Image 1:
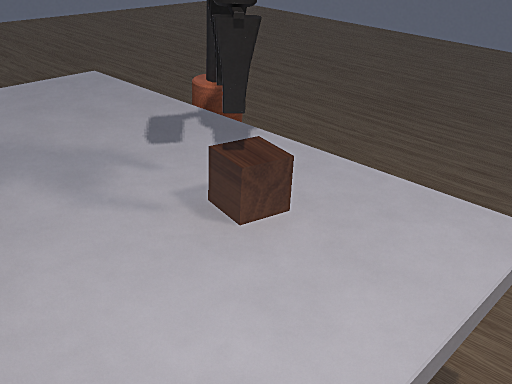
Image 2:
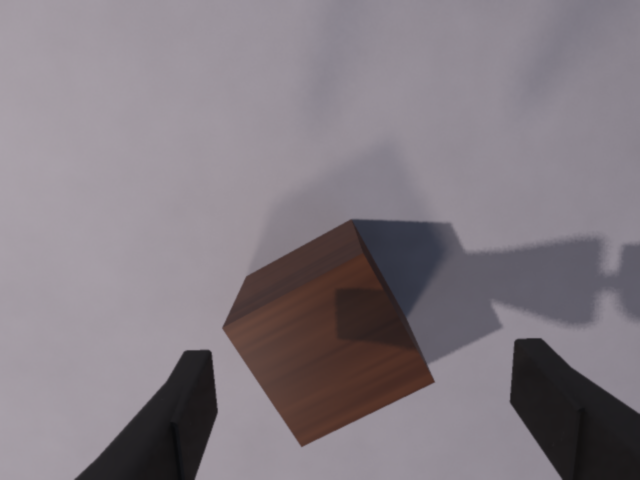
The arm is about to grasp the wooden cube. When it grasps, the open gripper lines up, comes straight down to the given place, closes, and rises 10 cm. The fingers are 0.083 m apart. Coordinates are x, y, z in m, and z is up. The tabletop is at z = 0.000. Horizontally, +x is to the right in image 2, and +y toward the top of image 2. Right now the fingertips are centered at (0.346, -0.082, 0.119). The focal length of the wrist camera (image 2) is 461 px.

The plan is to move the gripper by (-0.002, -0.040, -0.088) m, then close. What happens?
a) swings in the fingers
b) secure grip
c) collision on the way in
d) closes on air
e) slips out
b
